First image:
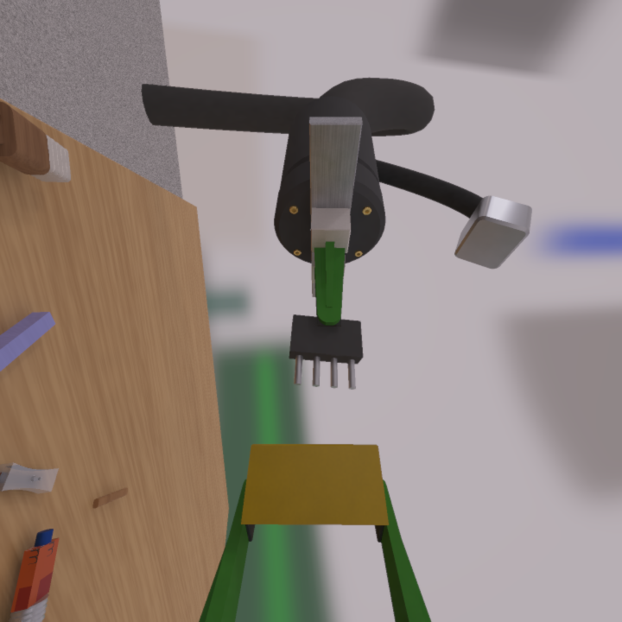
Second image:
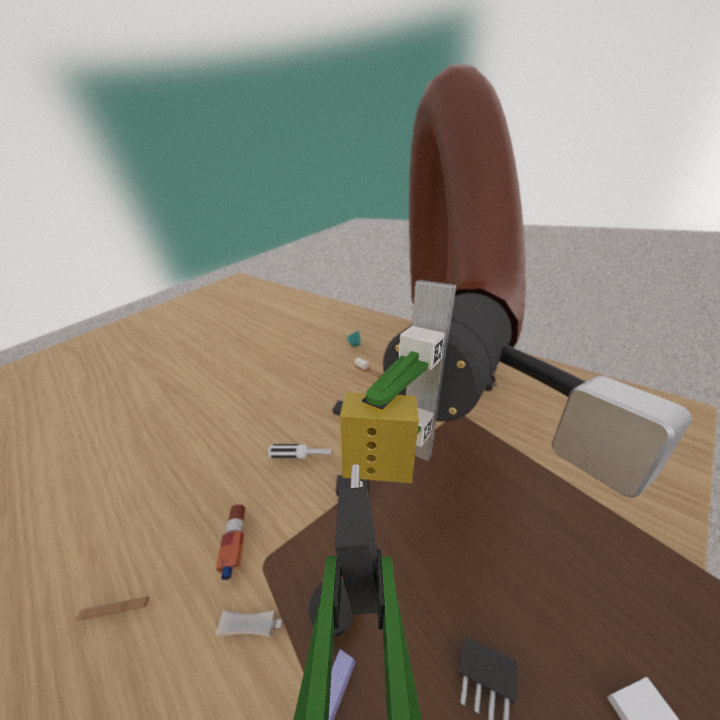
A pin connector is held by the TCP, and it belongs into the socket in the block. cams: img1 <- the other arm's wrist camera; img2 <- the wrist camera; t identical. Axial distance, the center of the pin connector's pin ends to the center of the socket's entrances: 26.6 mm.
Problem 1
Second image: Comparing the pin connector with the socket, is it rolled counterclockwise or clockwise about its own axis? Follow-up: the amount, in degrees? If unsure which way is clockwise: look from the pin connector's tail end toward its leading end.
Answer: 8.0° counterclockwise
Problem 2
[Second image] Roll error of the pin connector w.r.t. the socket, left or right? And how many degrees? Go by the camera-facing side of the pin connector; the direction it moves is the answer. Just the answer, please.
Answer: 8.0° left
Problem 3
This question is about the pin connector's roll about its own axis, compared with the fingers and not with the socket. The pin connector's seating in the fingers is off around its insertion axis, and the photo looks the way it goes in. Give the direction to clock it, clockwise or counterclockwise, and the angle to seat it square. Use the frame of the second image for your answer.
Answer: clockwise, 8.0°
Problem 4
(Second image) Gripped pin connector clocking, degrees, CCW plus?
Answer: +8.0°
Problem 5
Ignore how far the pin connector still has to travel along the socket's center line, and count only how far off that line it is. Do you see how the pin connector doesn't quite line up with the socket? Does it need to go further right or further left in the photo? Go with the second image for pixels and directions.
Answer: It needs to go further right.
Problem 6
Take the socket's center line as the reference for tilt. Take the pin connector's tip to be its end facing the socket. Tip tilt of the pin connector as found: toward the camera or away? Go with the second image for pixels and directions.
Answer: As found, the tip is tilted 2.3° away from the camera.
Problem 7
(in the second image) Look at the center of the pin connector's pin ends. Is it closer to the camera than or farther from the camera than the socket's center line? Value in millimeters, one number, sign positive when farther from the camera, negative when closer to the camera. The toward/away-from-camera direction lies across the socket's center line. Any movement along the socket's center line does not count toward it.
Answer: -5.5
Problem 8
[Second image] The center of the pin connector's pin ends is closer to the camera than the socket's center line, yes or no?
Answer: Yes
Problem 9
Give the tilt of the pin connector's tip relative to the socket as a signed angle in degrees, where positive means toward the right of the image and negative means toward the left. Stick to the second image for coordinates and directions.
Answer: -5.1°
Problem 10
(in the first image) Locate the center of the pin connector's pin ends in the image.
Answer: (325, 386)
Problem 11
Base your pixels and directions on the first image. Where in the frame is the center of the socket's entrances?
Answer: (311, 454)
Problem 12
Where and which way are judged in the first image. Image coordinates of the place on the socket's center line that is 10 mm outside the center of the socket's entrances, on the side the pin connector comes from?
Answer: (311, 425)
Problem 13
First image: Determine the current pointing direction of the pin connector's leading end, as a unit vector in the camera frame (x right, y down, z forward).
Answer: [-0.04, 0.85, -0.52]
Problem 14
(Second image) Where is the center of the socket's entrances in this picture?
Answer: (371, 452)
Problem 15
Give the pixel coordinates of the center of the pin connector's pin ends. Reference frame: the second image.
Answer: (360, 491)
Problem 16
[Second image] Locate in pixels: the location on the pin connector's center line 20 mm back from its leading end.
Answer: (359, 541)
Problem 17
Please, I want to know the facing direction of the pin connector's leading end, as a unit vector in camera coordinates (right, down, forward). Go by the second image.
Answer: [0.01, -0.42, 0.91]
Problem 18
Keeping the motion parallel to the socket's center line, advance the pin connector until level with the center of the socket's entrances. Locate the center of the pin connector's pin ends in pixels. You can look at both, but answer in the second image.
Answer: (365, 442)
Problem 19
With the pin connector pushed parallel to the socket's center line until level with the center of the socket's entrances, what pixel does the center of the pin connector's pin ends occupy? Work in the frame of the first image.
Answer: (327, 455)
